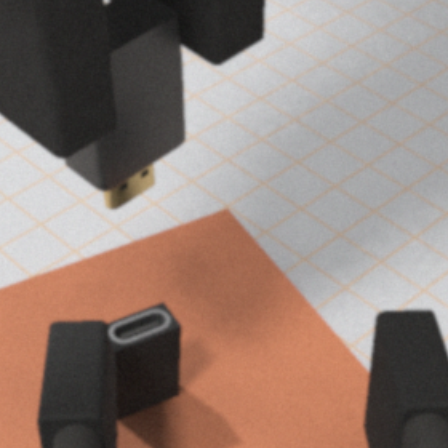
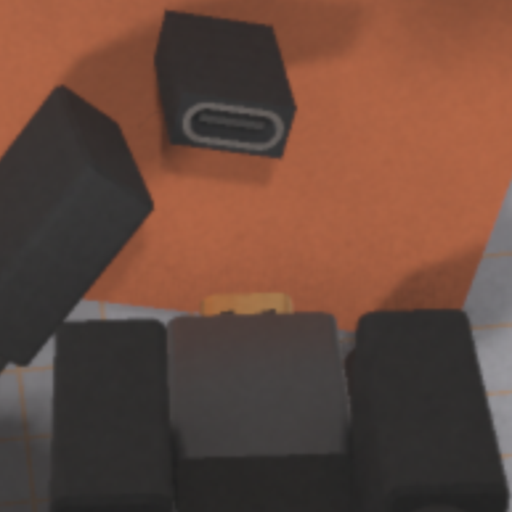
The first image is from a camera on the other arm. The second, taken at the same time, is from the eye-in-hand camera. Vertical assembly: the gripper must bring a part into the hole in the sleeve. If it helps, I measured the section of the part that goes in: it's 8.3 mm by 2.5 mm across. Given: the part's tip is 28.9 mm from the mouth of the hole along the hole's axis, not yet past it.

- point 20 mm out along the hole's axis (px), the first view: (138, 231)
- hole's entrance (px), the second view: (233, 126)
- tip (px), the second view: (246, 303)
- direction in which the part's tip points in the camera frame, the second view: [-0.02, -0.65, 0.76]
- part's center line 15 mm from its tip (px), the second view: (255, 406)
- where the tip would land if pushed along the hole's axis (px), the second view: (208, 137)
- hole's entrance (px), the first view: (139, 326)
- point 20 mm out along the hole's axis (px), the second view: (260, 236)
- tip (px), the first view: (130, 194)
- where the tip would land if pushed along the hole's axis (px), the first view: (132, 337)
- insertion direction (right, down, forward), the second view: [-0.09, -0.65, 0.75]
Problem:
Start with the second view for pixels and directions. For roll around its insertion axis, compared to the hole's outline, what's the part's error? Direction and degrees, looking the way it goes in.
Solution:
Counterclockwise 14°
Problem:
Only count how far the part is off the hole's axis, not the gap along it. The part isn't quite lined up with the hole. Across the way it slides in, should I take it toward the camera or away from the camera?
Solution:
toward
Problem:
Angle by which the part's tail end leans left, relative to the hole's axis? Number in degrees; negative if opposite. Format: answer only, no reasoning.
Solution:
4
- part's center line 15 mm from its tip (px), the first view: (121, 103)
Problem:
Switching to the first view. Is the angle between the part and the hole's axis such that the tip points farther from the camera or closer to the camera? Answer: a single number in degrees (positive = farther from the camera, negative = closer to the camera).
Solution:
3
